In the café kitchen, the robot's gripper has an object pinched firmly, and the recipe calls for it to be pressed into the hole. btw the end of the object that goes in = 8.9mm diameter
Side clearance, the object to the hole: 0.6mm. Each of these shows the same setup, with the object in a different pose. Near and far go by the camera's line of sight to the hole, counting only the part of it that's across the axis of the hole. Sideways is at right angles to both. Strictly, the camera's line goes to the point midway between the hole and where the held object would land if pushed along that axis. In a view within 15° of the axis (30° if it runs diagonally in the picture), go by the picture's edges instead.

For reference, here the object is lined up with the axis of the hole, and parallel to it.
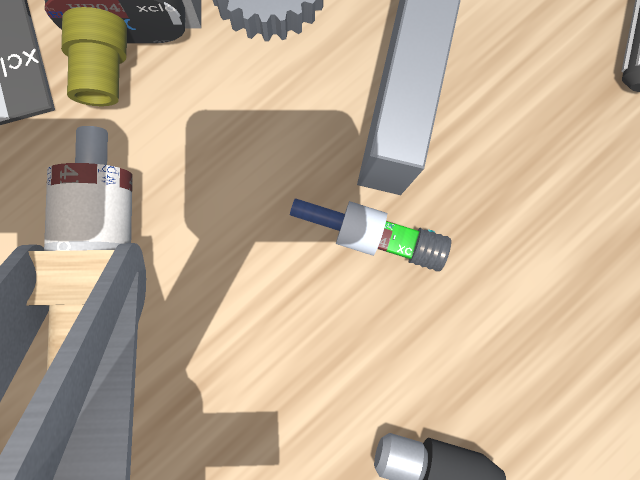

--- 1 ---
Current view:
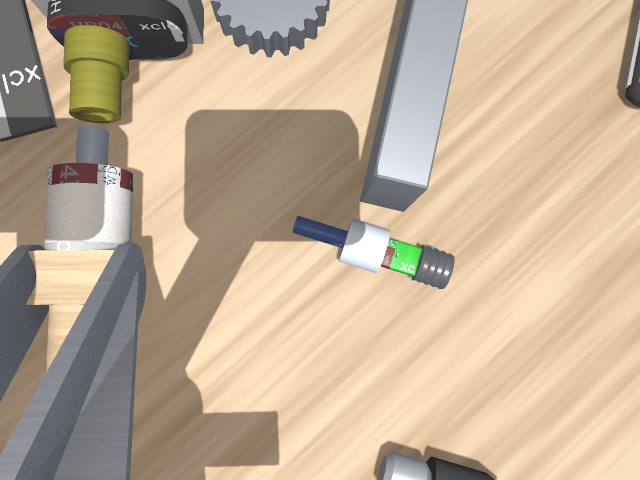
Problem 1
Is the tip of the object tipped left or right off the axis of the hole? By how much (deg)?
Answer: 0°
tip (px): [93, 130]
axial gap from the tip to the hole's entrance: 5 mm

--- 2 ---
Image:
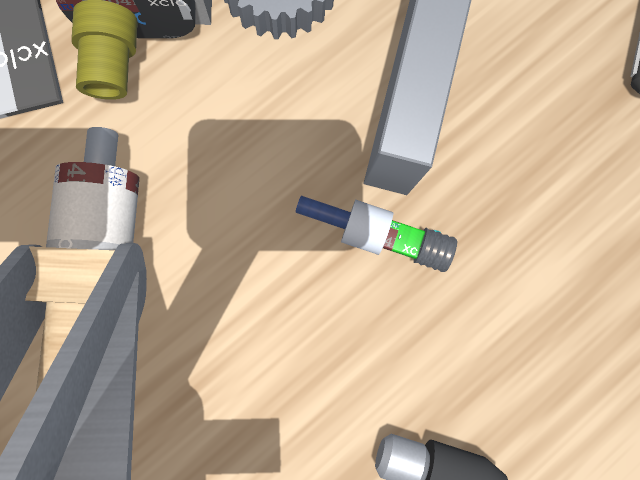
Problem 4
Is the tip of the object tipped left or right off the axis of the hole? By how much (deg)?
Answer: 3° right
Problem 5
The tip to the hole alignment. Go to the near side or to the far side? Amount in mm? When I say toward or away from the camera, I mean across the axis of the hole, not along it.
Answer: 2 mm to the near side
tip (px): [103, 131]
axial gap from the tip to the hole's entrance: 12 mm

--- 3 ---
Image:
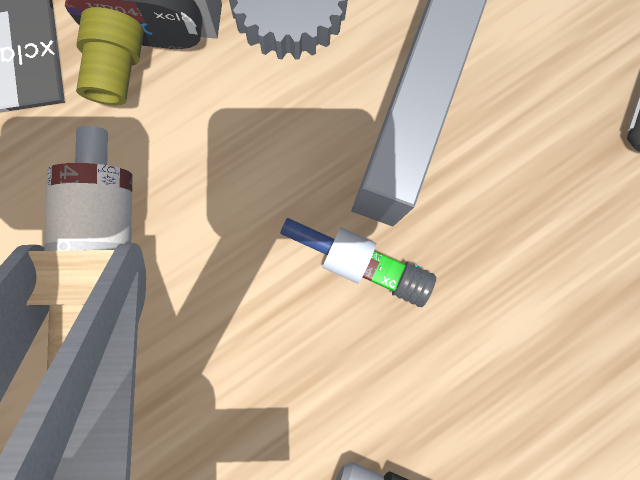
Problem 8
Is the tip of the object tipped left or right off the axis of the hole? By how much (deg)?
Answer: 7° left
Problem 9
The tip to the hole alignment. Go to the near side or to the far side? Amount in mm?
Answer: 2 mm to the far side
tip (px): [92, 130]
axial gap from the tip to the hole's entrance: 12 mm
